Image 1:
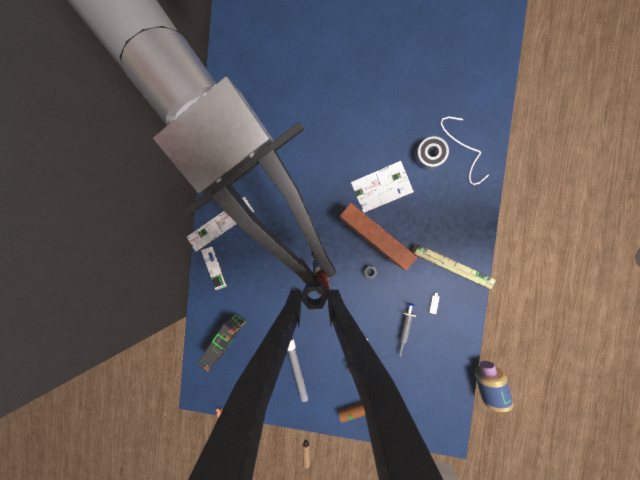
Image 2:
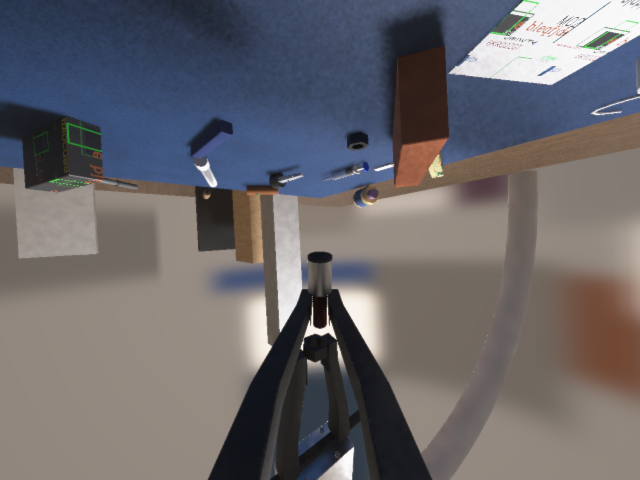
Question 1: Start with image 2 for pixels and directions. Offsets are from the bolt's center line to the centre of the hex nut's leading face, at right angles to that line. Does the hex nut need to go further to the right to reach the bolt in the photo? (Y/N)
Y
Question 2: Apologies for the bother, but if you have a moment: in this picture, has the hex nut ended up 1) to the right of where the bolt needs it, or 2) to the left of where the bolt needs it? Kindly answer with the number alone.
2
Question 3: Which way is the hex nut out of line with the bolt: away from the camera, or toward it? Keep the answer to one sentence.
It is out of line toward the camera.
